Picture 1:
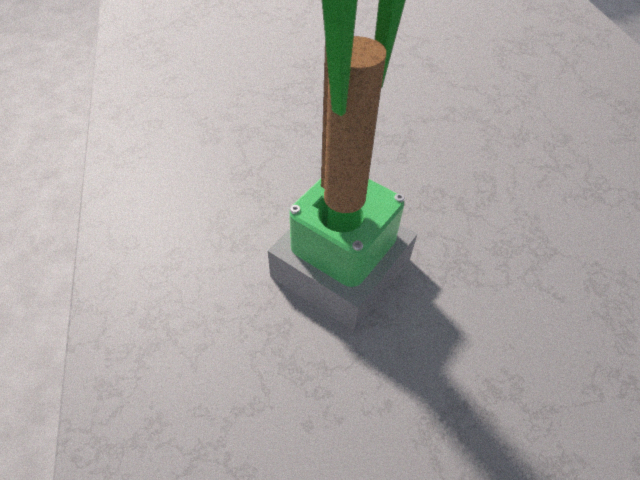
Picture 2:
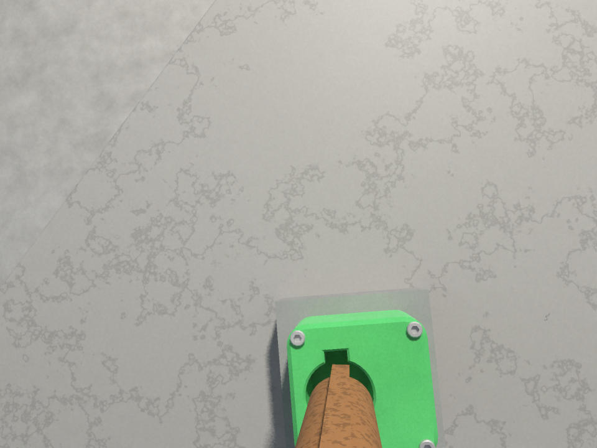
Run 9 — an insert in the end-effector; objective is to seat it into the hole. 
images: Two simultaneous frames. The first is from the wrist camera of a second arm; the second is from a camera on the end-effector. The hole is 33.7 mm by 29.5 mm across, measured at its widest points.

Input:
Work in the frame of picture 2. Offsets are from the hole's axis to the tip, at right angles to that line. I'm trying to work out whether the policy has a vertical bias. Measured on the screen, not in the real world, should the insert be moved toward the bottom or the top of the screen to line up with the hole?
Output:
Top
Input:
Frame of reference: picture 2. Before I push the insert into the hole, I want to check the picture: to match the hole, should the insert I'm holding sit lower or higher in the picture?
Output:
higher
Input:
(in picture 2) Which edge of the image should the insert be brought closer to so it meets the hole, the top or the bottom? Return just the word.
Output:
top
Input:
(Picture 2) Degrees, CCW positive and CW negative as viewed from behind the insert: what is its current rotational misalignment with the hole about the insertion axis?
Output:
-5°
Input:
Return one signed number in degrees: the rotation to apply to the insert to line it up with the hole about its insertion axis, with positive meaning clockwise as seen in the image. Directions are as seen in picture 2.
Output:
-5
